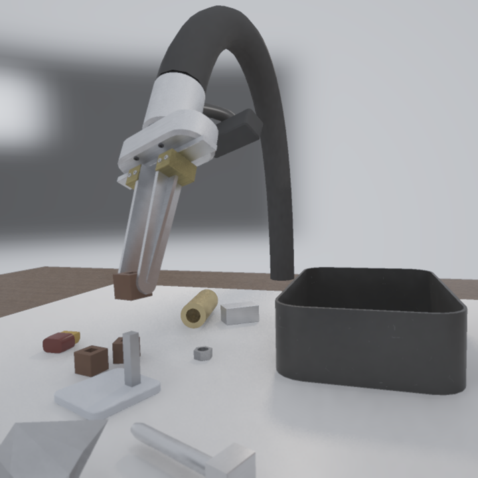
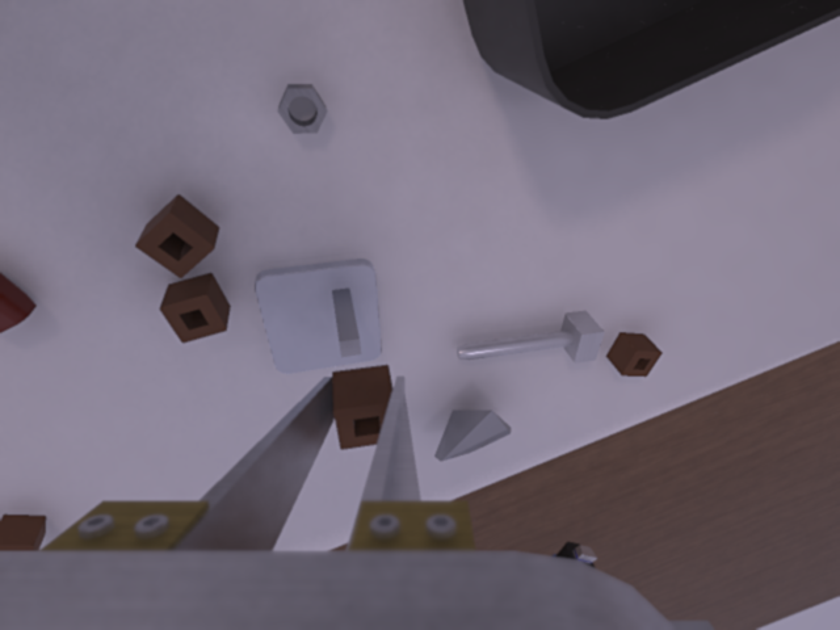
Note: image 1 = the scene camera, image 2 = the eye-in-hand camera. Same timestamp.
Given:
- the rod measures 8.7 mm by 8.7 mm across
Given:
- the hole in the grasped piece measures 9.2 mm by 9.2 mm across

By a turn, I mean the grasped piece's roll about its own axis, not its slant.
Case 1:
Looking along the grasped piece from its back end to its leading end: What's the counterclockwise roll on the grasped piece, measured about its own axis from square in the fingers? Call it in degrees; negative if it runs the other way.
0
